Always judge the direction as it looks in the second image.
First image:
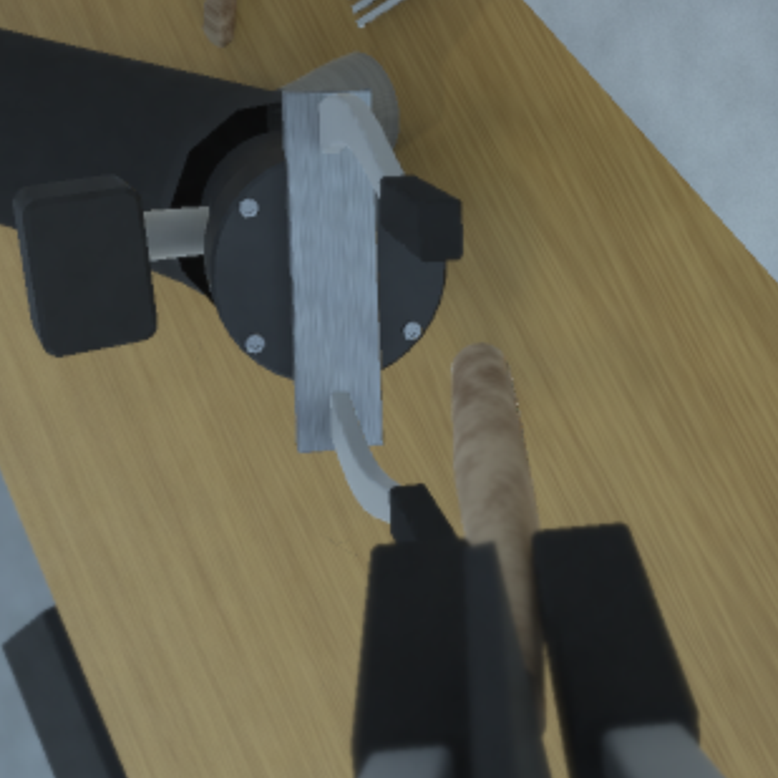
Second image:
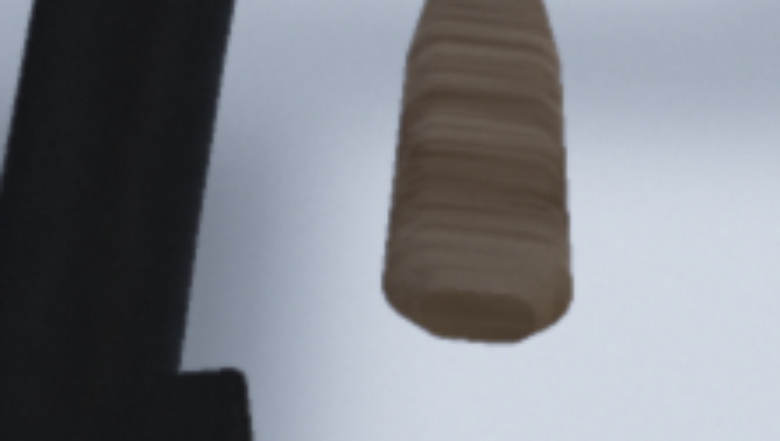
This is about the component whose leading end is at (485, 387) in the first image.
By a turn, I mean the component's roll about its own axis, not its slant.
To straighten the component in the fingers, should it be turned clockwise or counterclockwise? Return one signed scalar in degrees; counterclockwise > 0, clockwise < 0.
8.7
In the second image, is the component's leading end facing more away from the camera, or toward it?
Toward
